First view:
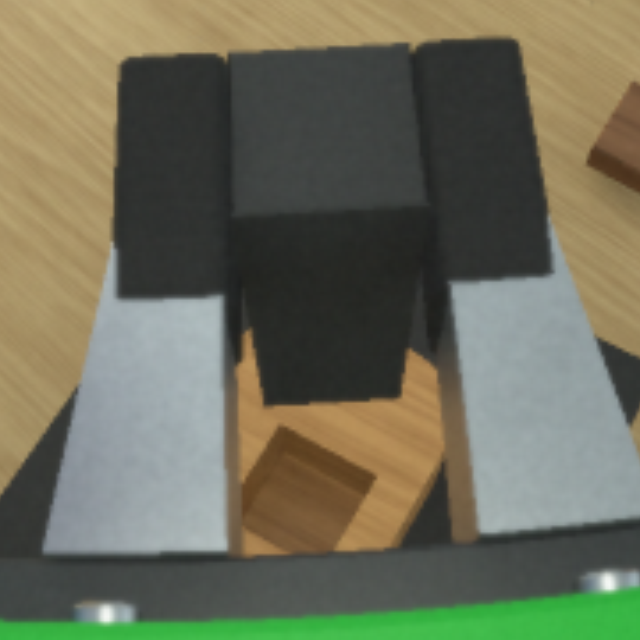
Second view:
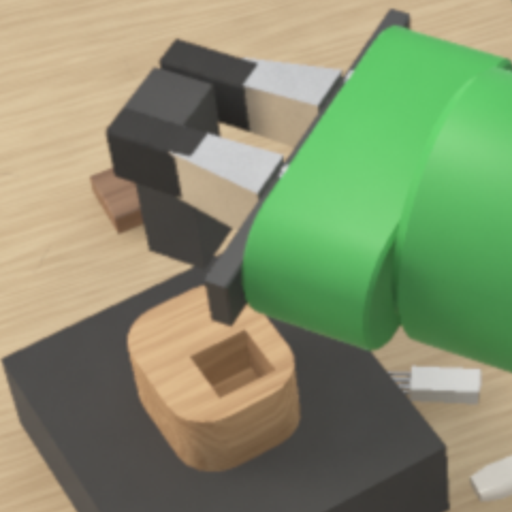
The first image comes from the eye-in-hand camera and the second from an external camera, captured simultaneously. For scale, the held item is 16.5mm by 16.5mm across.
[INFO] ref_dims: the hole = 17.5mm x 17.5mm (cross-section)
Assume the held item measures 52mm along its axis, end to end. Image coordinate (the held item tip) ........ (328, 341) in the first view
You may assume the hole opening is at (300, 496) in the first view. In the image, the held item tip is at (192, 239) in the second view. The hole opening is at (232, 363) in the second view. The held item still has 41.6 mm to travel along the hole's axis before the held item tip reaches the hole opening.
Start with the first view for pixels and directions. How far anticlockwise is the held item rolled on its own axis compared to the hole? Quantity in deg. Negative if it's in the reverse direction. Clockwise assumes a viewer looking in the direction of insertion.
+33
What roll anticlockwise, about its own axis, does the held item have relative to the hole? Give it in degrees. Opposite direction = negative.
+33
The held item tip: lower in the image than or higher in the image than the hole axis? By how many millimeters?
10.0 mm higher
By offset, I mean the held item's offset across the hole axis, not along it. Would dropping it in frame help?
Yes
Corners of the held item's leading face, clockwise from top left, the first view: (259, 284), (389, 277), (400, 399), (264, 407)
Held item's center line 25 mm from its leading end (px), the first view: (326, 257)
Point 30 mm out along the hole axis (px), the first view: (293, 443)
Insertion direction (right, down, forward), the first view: [0.02, 0.58, 0.82]
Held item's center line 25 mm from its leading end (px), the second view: (180, 173)
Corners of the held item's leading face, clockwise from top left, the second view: (179, 208), (235, 226), (204, 270), (149, 252)
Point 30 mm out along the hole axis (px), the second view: (220, 292)
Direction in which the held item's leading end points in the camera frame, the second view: [0.01, 0.65, 0.76]
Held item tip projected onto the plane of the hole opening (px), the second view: (210, 339)
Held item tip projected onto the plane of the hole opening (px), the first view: (329, 434)
